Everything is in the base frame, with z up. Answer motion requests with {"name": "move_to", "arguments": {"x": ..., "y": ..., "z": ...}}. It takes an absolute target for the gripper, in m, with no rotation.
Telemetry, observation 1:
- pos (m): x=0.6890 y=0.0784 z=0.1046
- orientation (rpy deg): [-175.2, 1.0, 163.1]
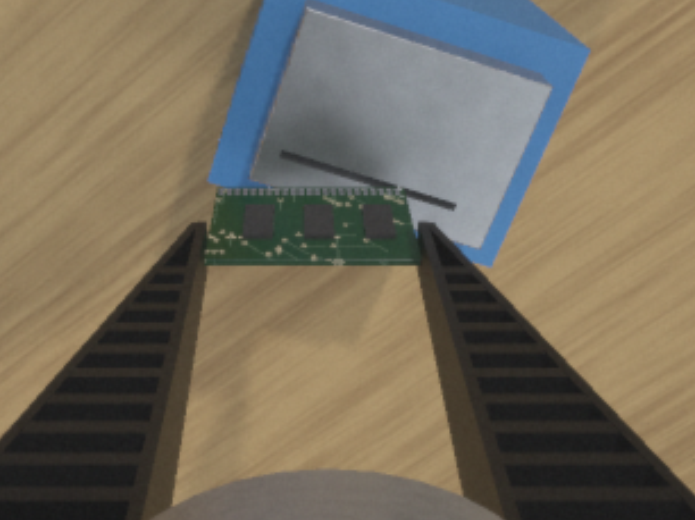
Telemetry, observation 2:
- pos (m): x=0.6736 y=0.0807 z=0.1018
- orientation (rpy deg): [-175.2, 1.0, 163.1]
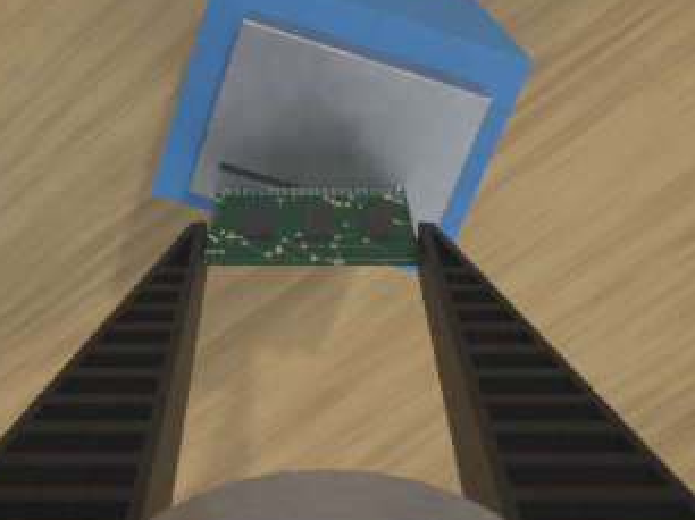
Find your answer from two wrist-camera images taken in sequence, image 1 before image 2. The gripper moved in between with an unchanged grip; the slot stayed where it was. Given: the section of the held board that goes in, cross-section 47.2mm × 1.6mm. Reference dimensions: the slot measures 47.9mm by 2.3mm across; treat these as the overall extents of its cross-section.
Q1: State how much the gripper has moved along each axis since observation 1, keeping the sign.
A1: x=-0.0154 y=0.0023 z=-0.0028

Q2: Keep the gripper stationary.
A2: {"name": "move_to", "arguments": {"x": 0.6736, "y": 0.0807, "z": 0.1018}}

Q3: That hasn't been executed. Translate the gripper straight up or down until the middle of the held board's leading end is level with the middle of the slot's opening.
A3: {"name": "move_to", "arguments": {"x": 0.6736, "y": 0.0807, "z": 0.1001}}
